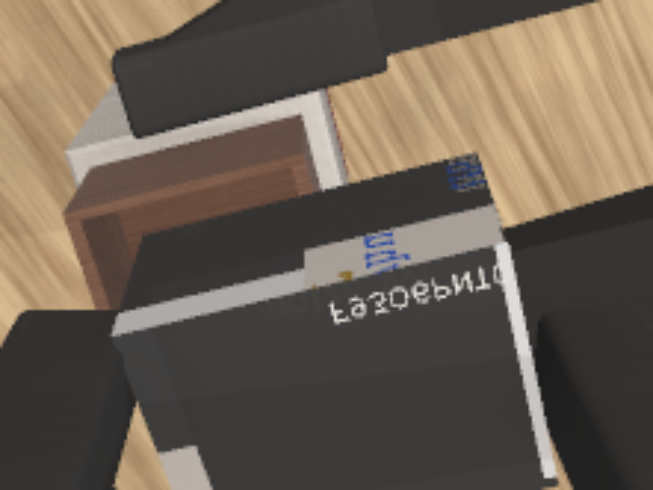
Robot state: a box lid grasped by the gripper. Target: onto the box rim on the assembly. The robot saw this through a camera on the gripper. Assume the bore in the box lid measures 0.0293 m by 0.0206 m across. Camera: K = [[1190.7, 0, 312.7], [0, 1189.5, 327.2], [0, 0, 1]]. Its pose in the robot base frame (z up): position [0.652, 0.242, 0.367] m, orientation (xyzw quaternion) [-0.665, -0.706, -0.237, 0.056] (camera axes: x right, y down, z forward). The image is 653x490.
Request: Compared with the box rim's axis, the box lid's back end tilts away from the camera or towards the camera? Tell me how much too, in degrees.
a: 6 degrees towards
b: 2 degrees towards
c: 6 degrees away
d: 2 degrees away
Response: c
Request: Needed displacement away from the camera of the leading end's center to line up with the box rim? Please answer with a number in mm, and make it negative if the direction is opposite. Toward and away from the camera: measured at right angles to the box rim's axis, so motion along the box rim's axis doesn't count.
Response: 3.7
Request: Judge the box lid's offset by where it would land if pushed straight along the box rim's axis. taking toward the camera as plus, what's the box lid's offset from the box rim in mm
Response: +3.7 mm
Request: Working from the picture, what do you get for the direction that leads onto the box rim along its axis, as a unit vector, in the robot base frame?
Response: [-0.15, 0.36, -0.92]
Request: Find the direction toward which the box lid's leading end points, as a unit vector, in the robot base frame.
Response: [-0.25, 0.36, -0.90]
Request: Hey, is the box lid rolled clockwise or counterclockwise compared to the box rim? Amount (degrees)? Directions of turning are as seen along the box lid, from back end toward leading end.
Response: counterclockwise, 1 degree
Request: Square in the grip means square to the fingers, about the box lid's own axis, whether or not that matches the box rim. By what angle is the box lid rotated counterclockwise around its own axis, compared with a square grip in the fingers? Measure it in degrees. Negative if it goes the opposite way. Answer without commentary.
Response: 16
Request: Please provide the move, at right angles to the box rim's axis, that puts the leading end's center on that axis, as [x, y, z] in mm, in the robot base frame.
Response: [4.4, -12.9, -5.8]
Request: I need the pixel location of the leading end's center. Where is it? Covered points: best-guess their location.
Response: (338,302)
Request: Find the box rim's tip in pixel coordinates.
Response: (206,263)
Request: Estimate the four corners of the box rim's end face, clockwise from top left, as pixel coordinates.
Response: (62,214), (303,153), (344,311), (115,366)
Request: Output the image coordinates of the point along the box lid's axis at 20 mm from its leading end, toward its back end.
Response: (342,409)
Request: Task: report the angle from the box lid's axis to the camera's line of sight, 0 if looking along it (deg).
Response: 27 degrees
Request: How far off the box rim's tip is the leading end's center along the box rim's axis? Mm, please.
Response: 19.8 mm
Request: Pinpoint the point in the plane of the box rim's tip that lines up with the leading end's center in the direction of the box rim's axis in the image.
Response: (332,239)
